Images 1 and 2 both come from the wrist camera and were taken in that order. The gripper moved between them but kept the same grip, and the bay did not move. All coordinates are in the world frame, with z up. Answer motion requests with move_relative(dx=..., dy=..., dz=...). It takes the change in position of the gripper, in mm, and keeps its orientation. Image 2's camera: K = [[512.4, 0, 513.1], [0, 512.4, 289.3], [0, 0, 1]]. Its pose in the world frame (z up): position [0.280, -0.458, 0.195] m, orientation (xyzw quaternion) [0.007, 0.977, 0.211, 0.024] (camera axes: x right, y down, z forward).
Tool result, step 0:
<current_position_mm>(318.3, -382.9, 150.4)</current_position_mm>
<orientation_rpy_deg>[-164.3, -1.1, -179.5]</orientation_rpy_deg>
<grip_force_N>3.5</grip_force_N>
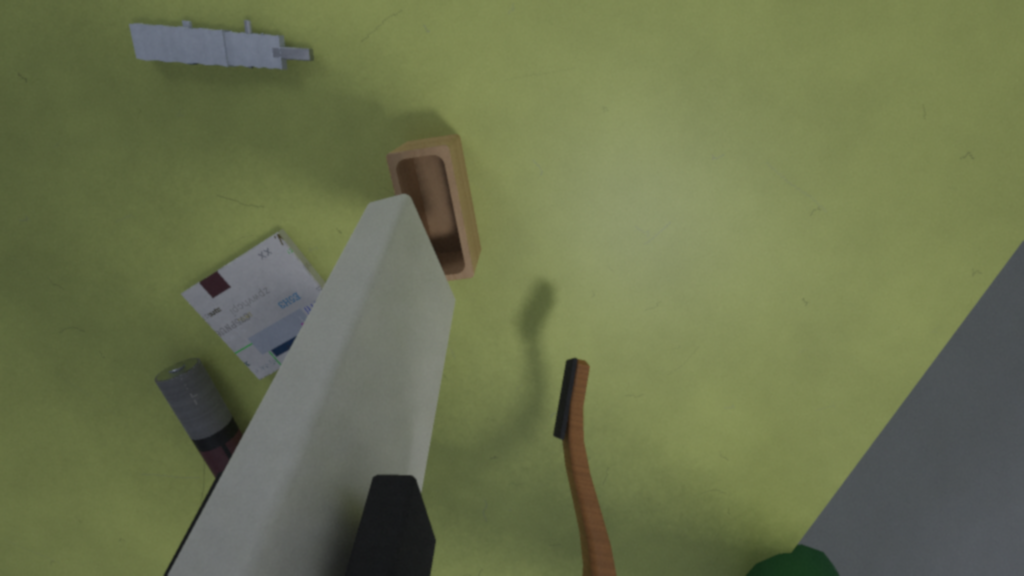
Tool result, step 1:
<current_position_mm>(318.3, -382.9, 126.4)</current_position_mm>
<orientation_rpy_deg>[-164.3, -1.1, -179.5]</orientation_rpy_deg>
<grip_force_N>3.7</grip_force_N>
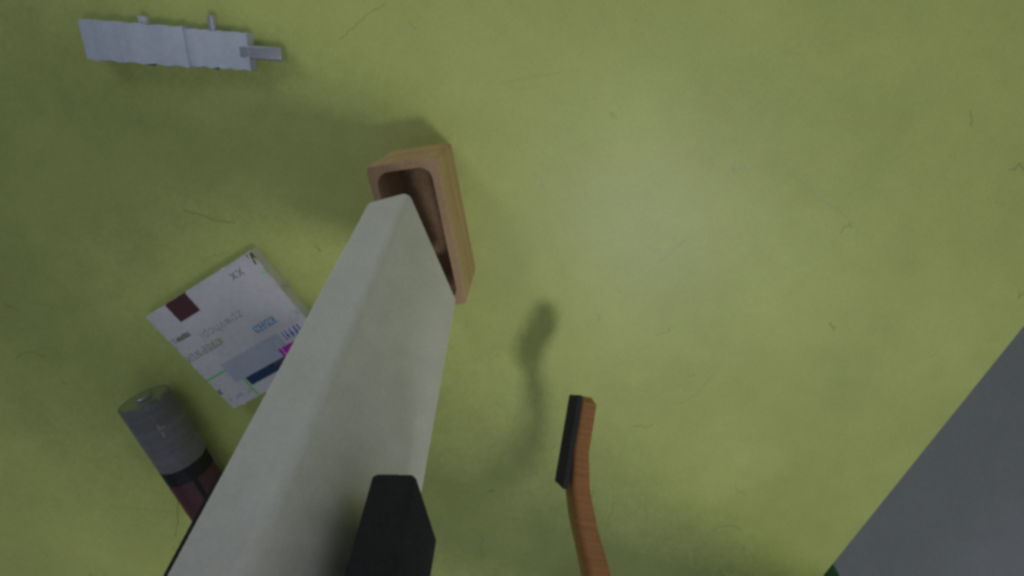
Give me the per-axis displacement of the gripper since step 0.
(0.0, 0.0, -24.0)
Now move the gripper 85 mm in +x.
move_relative(dx=85.0, dy=0.0, dz=0.0)
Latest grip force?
3.7 N
